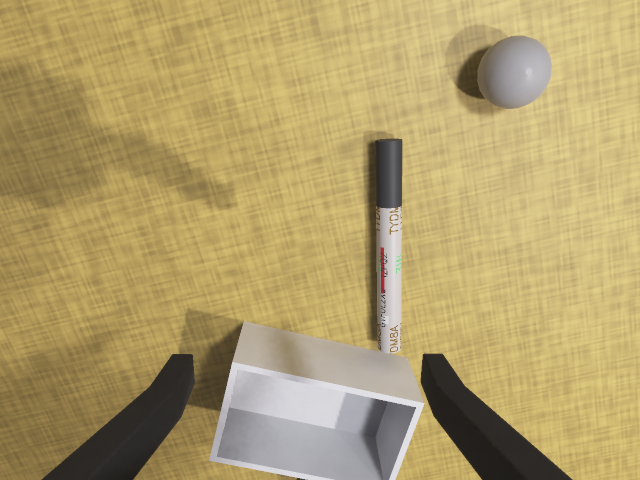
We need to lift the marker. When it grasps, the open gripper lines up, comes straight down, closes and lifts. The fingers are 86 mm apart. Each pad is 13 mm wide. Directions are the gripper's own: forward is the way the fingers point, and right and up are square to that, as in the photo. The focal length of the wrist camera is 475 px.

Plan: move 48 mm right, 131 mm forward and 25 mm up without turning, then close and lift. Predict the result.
It's held firmly, and lifts cleanly.

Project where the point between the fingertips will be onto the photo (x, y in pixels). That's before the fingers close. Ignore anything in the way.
[385, 217]

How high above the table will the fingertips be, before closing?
8 mm
